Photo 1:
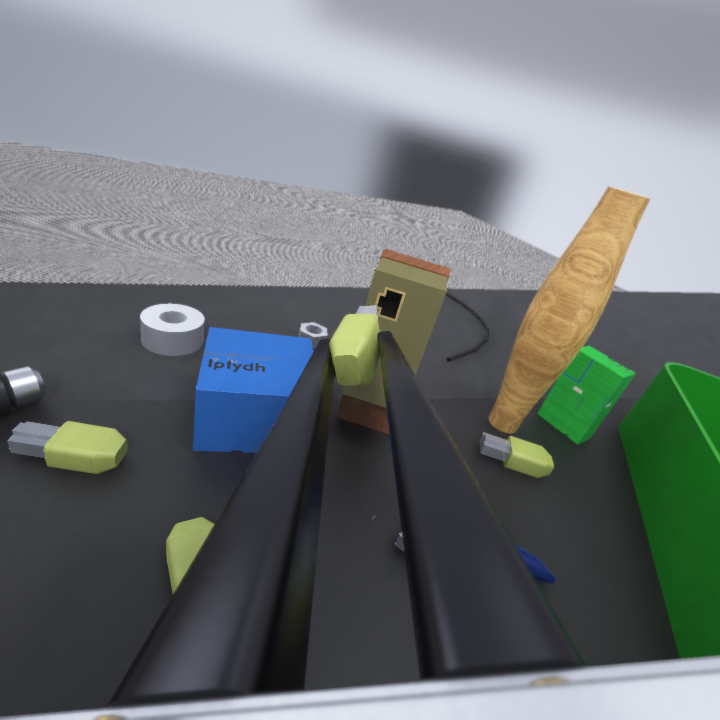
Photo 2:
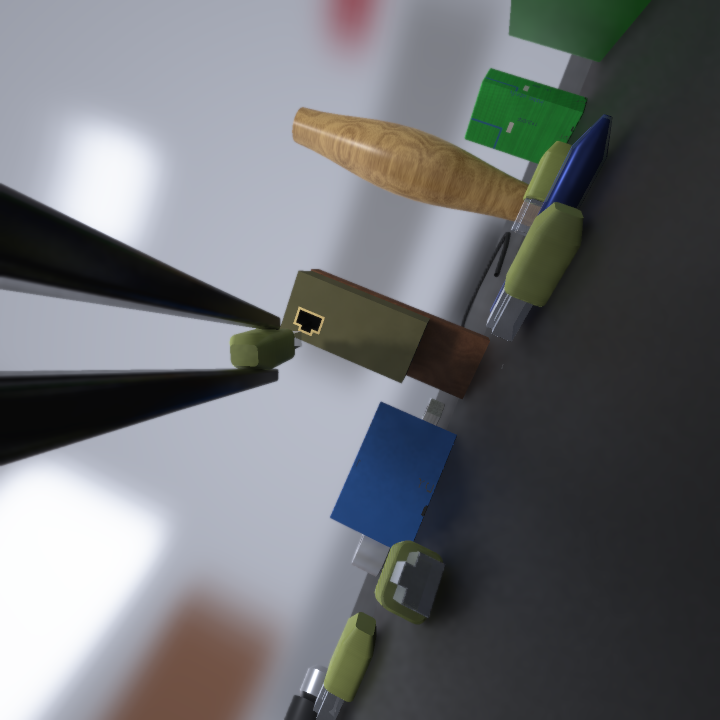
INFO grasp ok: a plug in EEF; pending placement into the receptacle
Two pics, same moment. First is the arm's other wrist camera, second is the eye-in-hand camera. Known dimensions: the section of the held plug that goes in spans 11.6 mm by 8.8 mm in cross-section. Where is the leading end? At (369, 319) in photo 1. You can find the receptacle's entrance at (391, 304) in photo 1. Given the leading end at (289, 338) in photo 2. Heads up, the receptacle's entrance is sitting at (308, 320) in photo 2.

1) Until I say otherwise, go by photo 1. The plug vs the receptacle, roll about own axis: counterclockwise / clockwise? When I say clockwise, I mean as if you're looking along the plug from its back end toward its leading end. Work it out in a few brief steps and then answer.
Across its leading end, its midline runs from (358, 320) to (381, 319)
Matched to the receptacle, that would run from (359, 316) to (380, 323)
So it's rolled about 21° counterclockwise
Answer: Counterclockwise
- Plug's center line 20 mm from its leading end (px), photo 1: (359, 341)
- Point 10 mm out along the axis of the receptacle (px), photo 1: (388, 313)
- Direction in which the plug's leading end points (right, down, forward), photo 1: [0.19, -0.47, 0.86]
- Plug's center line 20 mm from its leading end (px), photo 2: (269, 345)
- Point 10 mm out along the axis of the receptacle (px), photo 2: (301, 322)
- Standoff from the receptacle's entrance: 20.5 mm
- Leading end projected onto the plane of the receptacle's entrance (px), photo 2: (305, 331)
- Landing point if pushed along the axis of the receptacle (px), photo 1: (378, 301)
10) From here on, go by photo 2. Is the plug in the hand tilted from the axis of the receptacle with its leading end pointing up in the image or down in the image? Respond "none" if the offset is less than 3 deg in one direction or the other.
none
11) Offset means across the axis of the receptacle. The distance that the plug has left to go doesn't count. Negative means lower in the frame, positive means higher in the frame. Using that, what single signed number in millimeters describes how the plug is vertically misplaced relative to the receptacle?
-4.6 mm
